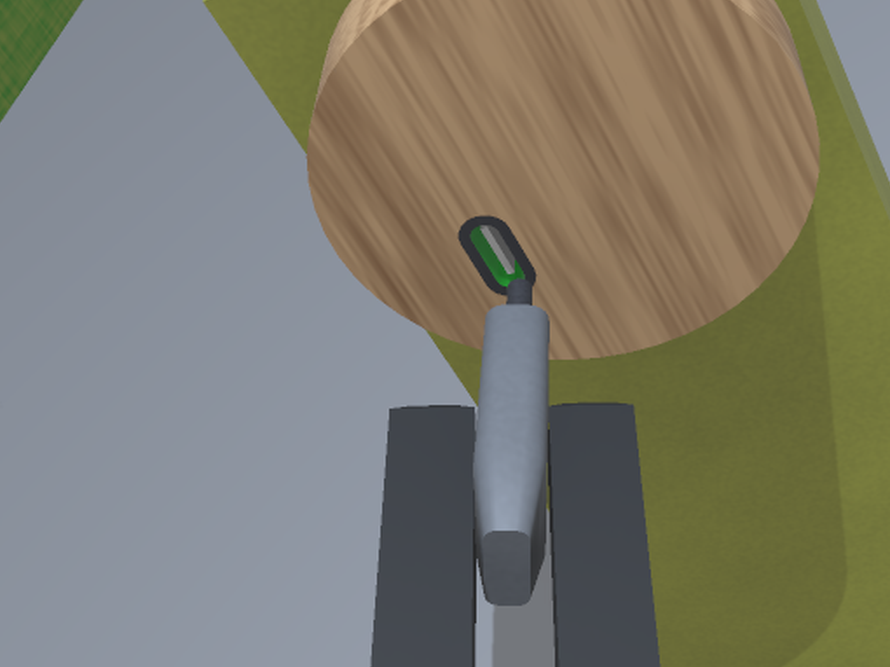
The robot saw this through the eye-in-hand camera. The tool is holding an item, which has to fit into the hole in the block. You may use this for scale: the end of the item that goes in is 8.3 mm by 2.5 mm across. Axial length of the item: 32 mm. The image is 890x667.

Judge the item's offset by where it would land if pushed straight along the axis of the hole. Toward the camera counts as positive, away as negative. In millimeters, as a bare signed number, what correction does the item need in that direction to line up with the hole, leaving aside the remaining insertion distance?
4.3
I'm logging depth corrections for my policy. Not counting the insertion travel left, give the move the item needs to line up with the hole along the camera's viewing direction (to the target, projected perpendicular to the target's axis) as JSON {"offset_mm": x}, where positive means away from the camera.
{"offset_mm": -4.3}
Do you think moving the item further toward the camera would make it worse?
No
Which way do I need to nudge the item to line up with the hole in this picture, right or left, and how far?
Left, 2.4 mm
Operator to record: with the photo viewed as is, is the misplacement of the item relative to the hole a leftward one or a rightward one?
Rightward
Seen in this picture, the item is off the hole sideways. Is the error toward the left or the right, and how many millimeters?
Toward the right, 2.4 mm
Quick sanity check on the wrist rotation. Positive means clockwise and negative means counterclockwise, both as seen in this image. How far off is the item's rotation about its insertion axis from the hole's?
24°
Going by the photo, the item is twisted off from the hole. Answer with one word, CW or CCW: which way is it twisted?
CW
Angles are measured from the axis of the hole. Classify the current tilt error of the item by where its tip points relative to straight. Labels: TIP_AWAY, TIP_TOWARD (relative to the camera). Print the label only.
TIP_AWAY
